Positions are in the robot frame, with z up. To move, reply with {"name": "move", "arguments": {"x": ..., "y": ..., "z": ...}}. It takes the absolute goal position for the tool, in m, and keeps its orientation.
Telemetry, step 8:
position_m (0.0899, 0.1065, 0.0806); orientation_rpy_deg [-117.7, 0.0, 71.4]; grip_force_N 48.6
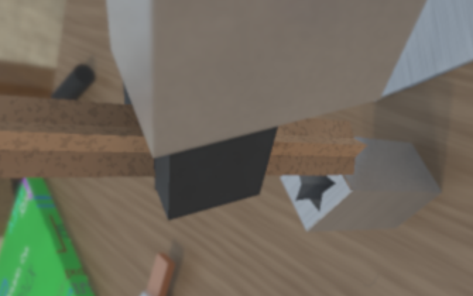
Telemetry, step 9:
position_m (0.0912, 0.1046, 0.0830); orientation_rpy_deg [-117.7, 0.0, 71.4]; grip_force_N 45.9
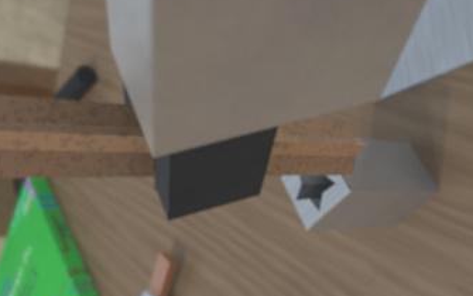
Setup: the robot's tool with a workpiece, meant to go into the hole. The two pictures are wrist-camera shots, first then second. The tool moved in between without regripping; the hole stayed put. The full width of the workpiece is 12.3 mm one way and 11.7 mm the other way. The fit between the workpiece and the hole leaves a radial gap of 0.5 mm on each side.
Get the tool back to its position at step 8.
{"name": "move", "arguments": {"x": 0.0899, "y": 0.1065, "z": 0.0806}}
